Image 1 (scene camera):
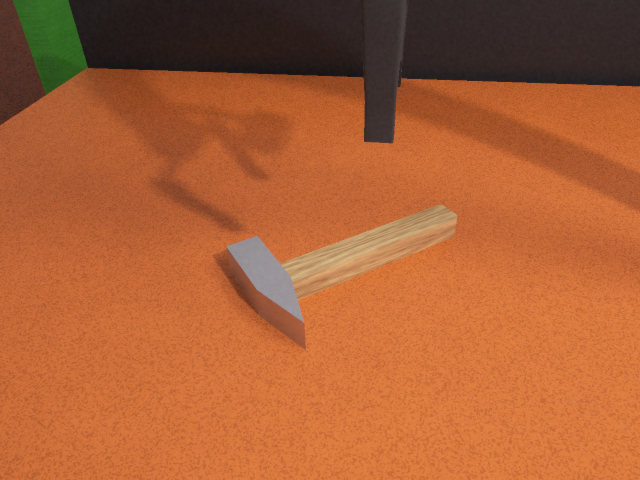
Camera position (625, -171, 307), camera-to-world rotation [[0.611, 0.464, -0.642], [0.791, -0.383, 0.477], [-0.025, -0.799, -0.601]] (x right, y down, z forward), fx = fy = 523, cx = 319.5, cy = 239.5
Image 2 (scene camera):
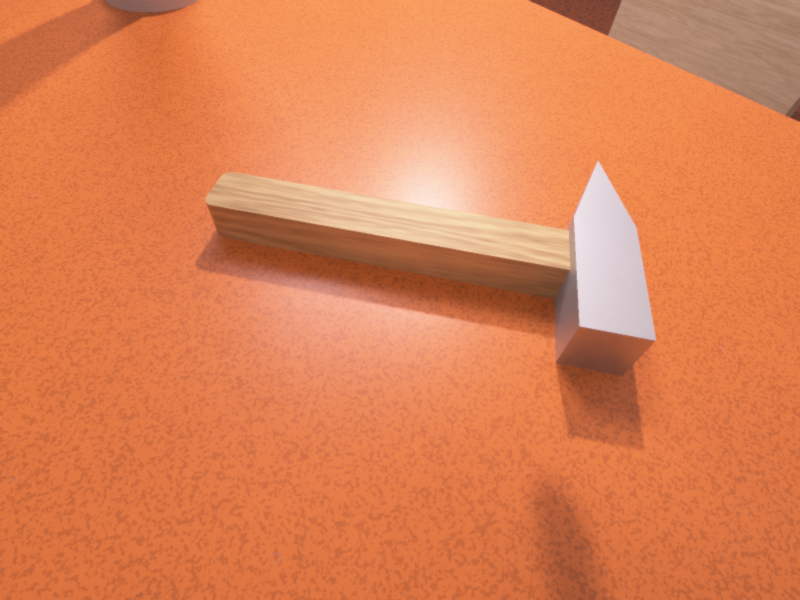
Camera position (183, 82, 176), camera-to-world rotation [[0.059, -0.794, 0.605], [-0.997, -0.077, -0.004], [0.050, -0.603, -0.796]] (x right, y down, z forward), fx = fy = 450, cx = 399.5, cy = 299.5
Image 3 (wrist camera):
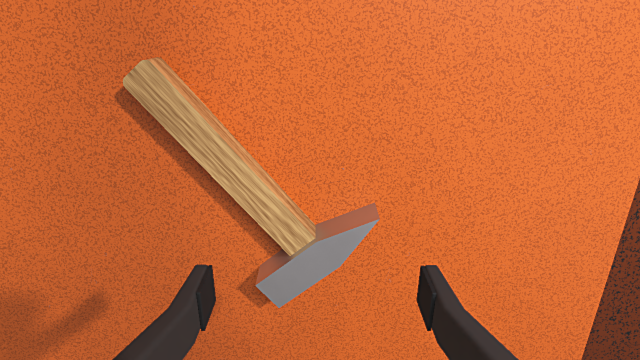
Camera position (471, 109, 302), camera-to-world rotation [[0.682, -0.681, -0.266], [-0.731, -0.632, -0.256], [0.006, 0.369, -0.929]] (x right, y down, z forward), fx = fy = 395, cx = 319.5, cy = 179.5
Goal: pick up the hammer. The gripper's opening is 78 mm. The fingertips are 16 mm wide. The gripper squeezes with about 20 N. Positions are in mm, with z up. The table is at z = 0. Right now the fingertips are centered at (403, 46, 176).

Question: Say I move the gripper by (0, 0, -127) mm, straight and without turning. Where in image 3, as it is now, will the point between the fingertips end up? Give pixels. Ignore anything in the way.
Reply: (316, 168)

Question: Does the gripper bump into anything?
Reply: No.

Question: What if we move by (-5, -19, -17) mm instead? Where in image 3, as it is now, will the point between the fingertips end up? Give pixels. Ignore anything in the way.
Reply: (340, 290)

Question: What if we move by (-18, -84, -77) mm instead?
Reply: (395, 301)

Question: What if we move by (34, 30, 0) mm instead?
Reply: (320, 172)

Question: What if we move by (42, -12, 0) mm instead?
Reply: (419, 231)
